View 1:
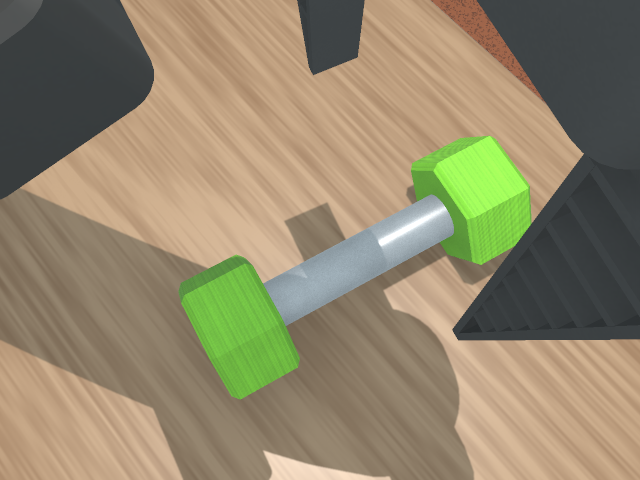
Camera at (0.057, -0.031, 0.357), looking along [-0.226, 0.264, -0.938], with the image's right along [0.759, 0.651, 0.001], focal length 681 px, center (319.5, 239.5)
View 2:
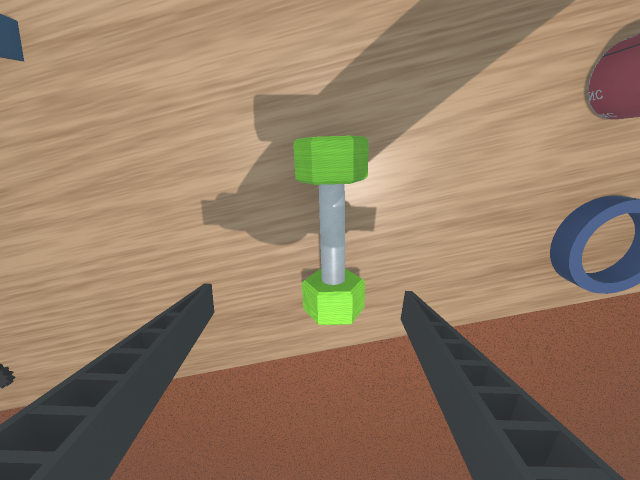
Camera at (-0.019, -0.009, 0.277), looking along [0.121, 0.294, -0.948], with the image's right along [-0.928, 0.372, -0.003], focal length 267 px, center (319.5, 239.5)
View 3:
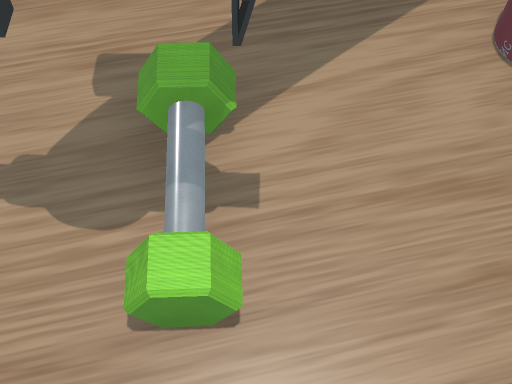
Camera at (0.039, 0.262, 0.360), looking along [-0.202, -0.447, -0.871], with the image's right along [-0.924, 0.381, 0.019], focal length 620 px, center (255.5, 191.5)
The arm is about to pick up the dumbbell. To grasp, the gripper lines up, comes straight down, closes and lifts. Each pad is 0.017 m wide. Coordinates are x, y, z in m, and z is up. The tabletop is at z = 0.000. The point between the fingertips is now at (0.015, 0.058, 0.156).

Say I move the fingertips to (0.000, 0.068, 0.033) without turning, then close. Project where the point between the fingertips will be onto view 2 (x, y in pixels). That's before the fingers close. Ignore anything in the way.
(332, 236)

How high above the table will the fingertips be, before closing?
0.033 m

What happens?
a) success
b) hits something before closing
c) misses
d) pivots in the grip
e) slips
e

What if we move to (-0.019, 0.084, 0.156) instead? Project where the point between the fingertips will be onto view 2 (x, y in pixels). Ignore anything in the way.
(387, 321)

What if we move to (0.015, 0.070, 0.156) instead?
(316, 320)

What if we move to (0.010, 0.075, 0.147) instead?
(330, 315)

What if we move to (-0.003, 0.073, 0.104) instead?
(343, 271)
